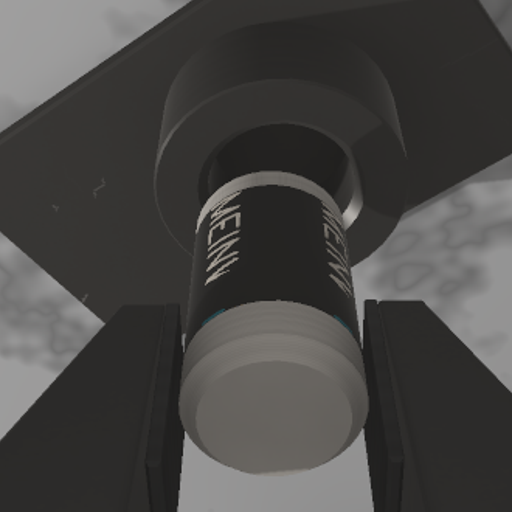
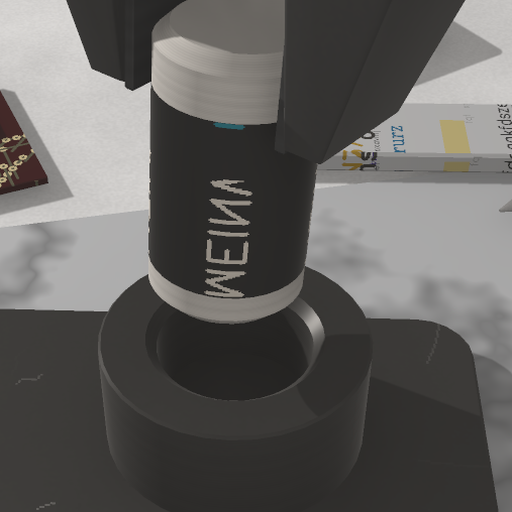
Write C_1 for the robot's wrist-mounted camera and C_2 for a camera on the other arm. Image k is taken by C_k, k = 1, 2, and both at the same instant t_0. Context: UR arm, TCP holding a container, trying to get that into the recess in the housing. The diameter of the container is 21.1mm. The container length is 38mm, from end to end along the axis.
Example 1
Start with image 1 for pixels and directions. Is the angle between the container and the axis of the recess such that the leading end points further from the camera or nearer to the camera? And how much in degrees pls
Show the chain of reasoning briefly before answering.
Leading end at x=270, y=227
30 mm back along its center line: x=273, y=370
If it were straight, that would be at x=272, y=387
The difference has a component of 16.0 px nearer to the camera
At about 5.9 px/mm, that's 16.0 / 5.9 = 2.7 mm
Its tail end leans asin(2.7 / 30) = 5° that way, so its leading end points further from the camera
Answer: 5° further
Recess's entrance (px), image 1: x=281, y=191
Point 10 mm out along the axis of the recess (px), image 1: x=282, y=232
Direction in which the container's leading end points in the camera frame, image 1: [-0.01, -0.48, 0.88]
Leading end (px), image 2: x=224, y=285
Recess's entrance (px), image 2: x=235, y=336
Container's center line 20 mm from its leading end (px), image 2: x=233, y=157
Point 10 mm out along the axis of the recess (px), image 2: x=235, y=282
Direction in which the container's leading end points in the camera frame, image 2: [-0.05, 0.76, 0.64]
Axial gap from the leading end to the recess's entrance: 8.6 mm
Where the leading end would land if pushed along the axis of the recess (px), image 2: x=225, y=331
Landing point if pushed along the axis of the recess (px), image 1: x=270, y=191
